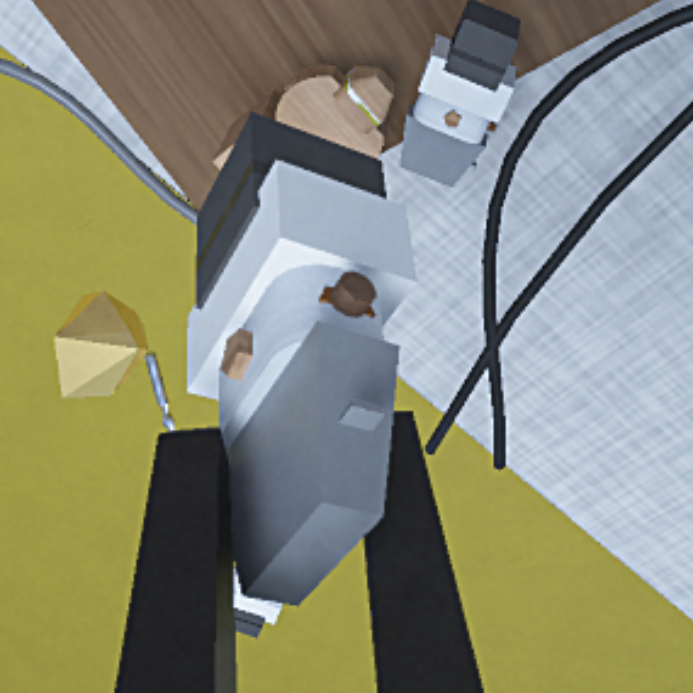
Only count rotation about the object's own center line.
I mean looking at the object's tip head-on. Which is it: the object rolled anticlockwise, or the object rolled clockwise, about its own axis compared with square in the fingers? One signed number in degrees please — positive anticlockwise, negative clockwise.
30
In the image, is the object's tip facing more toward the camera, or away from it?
Away
